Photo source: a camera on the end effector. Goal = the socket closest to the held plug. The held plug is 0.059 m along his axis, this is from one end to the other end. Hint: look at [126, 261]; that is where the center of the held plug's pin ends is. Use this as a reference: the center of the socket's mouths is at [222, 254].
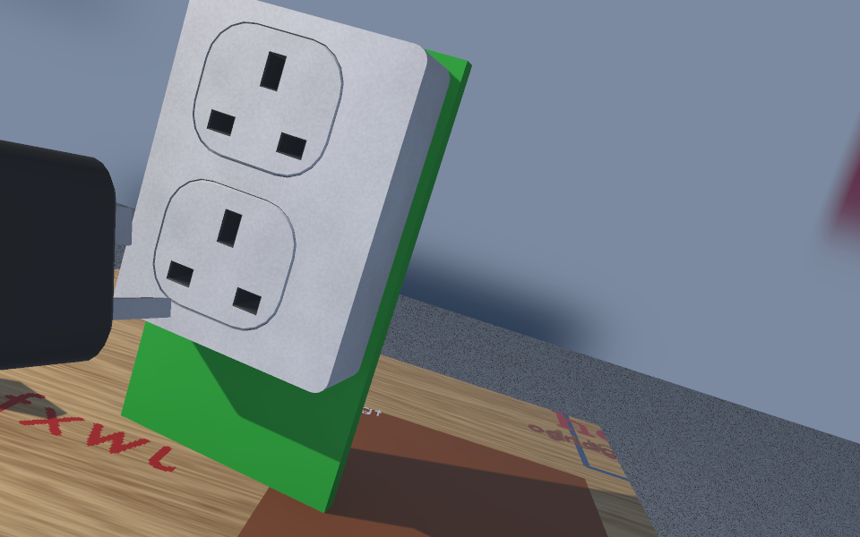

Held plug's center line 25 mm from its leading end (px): [13, 257]
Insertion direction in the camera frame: [0.29, -0.05, 0.96]
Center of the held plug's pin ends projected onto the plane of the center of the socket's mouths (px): [227, 256]
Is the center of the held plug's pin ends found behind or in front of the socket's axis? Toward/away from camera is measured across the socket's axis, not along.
In front
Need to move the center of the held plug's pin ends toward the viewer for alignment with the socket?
No
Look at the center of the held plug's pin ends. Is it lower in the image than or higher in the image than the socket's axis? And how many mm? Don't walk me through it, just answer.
Lower, 0.5 mm
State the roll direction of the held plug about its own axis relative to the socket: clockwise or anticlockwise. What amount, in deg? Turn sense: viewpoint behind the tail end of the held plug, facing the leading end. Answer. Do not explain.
Anticlockwise, 19°
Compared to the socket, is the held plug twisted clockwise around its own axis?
No
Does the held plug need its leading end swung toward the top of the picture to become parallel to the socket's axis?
Yes
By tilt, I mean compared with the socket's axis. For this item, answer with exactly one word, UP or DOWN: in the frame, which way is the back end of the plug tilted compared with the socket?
UP
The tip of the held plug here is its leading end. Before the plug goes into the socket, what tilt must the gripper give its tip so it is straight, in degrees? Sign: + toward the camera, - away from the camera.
-10°
